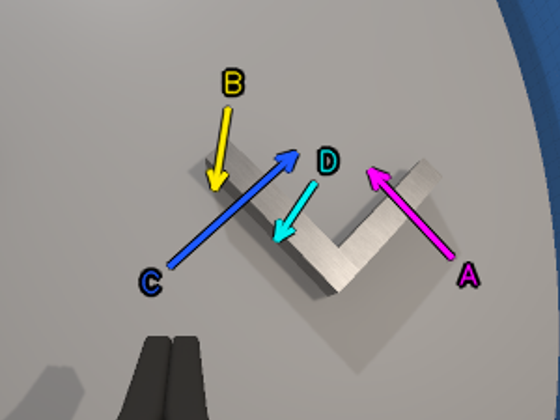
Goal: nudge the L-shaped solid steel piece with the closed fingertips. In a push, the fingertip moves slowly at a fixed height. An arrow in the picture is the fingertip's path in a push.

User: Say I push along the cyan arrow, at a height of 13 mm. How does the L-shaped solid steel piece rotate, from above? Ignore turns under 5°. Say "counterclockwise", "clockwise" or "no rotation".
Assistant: counterclockwise
